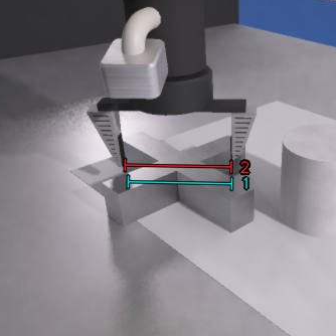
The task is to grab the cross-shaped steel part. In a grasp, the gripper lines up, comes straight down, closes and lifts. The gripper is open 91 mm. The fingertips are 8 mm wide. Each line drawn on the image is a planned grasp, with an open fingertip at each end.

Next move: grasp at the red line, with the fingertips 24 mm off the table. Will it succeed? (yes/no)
yes
